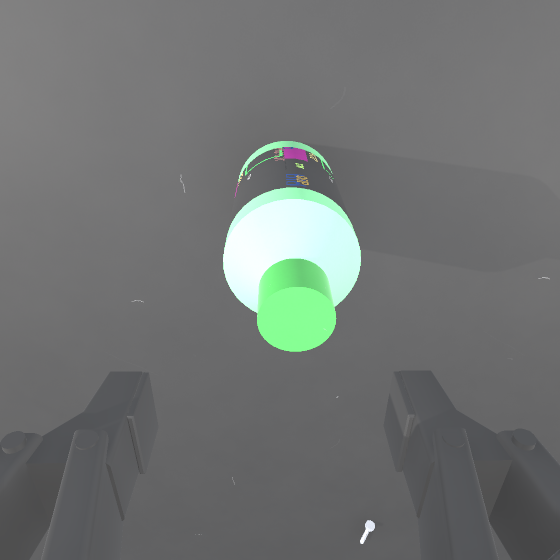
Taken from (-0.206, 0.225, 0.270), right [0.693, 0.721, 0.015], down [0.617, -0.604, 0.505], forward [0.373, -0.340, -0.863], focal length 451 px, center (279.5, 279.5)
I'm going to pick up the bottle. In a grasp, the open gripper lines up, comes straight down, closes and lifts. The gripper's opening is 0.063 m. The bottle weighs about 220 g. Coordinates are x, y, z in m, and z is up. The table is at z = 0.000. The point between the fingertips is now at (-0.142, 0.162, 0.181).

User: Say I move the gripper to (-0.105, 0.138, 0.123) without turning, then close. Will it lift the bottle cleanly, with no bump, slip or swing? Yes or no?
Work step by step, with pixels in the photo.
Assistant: Open fingertips: (217, 374) and (364, 373)
Their height above the table: 0.123 m
Way in: clear.
Between the pads: nothing. They close 0.016 m to the side of it.
Answer: No

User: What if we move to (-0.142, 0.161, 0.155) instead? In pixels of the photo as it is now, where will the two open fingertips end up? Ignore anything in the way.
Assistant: (169, 342) and (366, 342)

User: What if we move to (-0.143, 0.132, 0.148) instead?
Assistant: (119, 373) and (297, 372)
